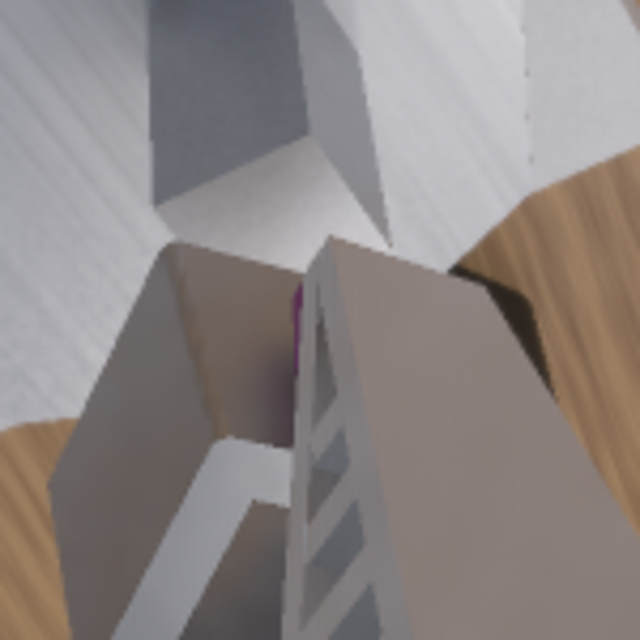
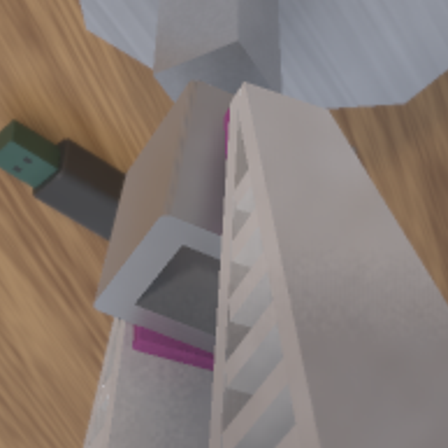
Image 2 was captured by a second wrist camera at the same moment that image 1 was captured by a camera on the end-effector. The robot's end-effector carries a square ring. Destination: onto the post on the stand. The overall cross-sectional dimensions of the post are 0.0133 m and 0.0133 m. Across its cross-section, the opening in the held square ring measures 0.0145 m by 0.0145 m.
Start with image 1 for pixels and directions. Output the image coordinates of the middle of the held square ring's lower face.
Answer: (251, 401)
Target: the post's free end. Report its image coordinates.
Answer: (274, 230)
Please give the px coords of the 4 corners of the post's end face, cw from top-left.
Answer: (152, 208), (310, 134), (393, 252), (240, 320)
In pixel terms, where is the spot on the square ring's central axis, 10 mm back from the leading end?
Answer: (279, 499)
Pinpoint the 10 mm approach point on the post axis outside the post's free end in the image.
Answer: (283, 322)
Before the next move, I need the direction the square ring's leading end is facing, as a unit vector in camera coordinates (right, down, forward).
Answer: [-0.17, -0.50, 0.85]
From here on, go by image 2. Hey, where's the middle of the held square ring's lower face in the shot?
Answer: (237, 161)
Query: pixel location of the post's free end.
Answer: (218, 89)
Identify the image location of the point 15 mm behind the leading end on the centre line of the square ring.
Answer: (221, 261)
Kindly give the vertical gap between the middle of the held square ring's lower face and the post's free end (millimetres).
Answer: 15.5 mm
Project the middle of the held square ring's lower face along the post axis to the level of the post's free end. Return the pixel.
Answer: (237, 78)
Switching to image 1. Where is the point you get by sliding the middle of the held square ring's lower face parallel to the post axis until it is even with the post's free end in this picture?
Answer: (239, 253)
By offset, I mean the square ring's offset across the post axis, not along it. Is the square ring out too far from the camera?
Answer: Yes
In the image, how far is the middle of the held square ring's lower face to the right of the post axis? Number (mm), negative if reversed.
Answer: -2.8
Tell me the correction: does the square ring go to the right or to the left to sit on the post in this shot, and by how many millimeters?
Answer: To the right, 2.8 millimeters
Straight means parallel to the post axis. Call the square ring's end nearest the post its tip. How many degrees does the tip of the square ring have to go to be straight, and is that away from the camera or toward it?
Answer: 4°, toward the camera
